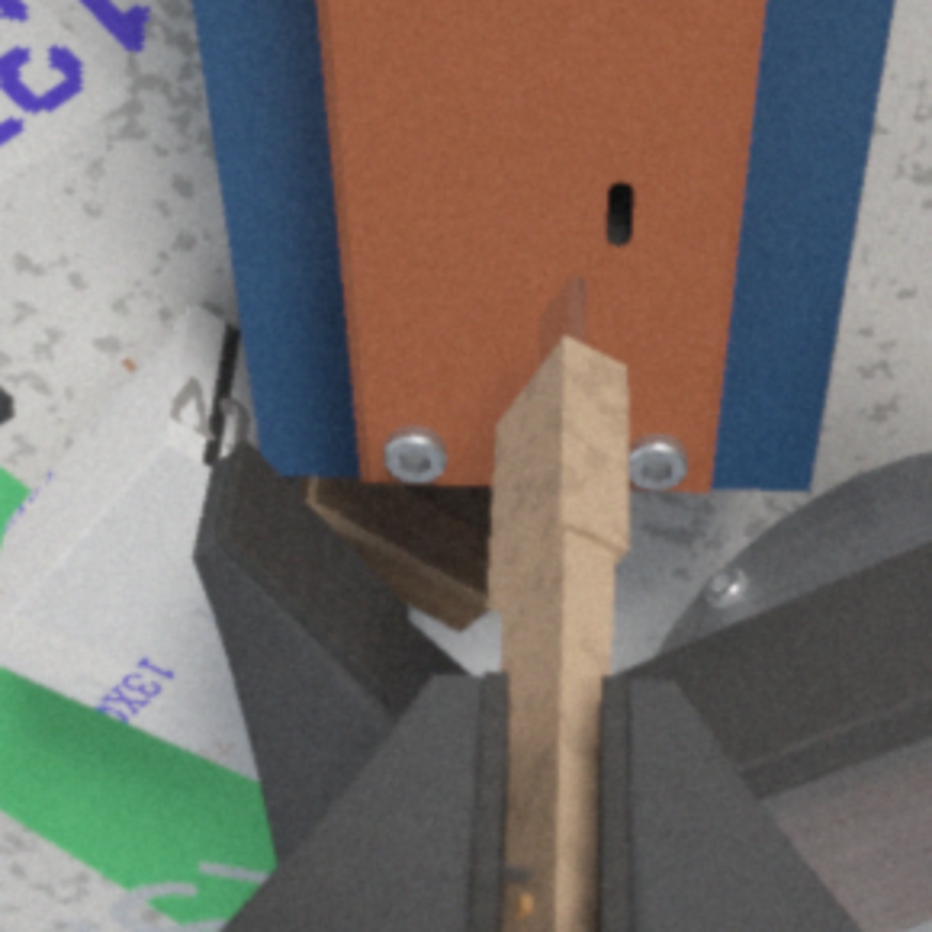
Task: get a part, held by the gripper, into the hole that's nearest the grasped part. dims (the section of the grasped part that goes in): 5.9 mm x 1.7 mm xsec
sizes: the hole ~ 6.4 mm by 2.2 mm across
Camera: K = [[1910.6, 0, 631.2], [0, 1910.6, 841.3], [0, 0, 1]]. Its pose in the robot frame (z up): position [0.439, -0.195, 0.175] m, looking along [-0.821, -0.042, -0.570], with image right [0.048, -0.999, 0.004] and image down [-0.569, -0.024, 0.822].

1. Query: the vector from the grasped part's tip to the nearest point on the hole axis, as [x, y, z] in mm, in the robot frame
[1.6, -4.5, 0.0]
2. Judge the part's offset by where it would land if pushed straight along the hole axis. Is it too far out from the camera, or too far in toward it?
Too far out from the camera, 1.5 mm.
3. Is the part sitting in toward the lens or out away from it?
out
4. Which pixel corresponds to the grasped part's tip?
(562,302)
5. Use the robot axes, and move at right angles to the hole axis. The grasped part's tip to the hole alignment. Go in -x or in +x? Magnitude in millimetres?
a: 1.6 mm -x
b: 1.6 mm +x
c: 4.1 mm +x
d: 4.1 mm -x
b
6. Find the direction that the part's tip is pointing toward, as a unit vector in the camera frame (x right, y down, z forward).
[-0.01, -0.81, 0.58]
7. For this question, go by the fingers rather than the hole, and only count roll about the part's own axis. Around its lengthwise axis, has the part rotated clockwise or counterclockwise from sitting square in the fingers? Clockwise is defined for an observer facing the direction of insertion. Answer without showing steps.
clockwise
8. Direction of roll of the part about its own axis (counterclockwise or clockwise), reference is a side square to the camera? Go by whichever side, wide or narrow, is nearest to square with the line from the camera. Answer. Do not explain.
clockwise
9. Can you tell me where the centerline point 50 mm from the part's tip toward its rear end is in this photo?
(552,799)
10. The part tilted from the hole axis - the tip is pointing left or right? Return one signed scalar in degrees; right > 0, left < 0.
-0.1
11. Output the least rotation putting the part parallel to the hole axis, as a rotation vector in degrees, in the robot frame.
[0, -1, 0]
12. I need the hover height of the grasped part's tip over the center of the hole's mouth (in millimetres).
9.3 mm
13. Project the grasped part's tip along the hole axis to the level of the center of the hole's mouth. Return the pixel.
(564,228)
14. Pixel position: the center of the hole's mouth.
(620,214)
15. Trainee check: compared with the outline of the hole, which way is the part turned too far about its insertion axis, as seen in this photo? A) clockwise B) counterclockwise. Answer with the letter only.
A
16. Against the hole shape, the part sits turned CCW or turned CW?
CW
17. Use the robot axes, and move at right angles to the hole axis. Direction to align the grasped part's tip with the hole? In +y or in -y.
-y
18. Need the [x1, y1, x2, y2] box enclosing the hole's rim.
[605, 182, 634, 246]
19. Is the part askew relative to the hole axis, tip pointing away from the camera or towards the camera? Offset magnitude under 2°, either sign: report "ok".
ok
